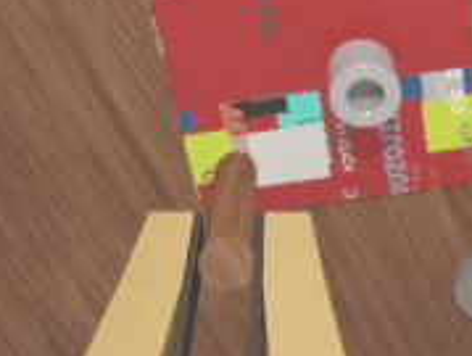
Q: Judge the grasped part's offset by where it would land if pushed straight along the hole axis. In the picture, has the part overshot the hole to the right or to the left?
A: It has overshot to the left.
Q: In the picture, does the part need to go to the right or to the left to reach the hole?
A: It needs to go to the right.
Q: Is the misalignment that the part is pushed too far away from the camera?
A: No
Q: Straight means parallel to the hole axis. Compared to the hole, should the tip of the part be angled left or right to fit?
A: Right.
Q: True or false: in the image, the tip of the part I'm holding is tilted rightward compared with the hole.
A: False
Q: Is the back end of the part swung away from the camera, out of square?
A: No
